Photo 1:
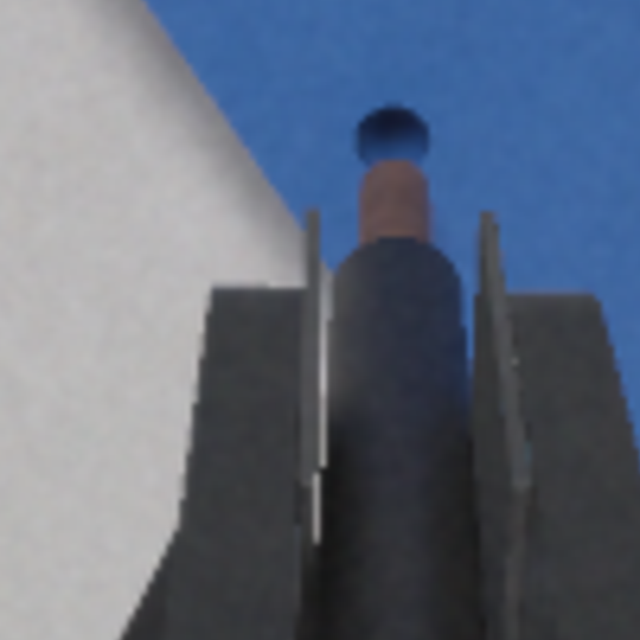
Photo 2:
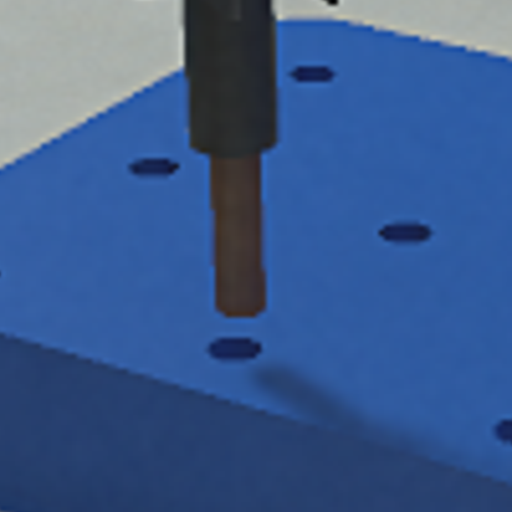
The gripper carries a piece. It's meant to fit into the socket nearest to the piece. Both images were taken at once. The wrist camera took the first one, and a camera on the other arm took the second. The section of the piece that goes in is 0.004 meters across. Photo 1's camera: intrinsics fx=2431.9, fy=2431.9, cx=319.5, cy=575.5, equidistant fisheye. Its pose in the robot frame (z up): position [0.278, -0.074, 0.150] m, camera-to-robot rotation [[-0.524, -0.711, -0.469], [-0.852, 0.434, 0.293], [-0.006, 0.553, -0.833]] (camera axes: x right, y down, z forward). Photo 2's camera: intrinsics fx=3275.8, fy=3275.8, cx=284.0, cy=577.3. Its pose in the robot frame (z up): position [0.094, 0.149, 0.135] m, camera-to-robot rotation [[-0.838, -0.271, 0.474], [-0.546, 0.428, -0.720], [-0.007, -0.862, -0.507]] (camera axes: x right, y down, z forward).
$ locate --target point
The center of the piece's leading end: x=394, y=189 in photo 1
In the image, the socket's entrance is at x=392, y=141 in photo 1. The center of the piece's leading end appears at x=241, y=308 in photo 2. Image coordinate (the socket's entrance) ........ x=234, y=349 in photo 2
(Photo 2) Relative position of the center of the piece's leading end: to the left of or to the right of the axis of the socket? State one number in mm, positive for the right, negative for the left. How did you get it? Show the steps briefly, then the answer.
Tip at x=241, y=308, socket at x=234, y=349
Gap along the axis ≈ 4.2 mm
Pushed straight in, it lands at x=241, y=355
Its miss has a component of 7.2 px to the right
Scale that way ≈ 12.41 px/mm
Offset = 7.2 / 12.41 = 0.6 mm
Answer: 0.6

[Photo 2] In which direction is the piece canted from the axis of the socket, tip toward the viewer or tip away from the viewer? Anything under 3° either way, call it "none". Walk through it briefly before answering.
If it were straight, the piece would be seen about 64° from end-on
It's seen about 65° from end-on
Its rear end leans 65 - 64 = 1° away from the viewer, so its tip points toward the viewer
Answer: none

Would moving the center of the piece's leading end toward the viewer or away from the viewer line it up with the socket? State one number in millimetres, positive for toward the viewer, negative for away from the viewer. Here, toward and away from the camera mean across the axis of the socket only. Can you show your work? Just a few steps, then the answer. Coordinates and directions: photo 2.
Photo 2: tip at x=241, y=308, socket at x=234, y=349
Photo 1: tip at x=394, y=189, socket at x=392, y=141
Let g be the gap along the axis, d the offset away from photo 2's camera, and s the offset to the right in photo 2
s ≈ 0.6 mm
In photo 2 it looks 3.2 mm out along the axis: 0.9 g + 0.45 d = 3.2
In photo 1 it looks 2.8 mm out along the axis: 0.4 g - 0.81 d + 0.43 s = 2.8
Solving: g = 4.1 mm, d = -1.1 mm
Answer: -1.1
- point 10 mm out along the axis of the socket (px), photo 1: x=396, y=212
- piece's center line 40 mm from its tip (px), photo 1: x=399, y=554
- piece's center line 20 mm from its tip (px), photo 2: x=231, y=71
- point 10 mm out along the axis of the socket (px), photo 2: x=232, y=235
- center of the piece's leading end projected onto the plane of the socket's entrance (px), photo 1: x=393, y=160
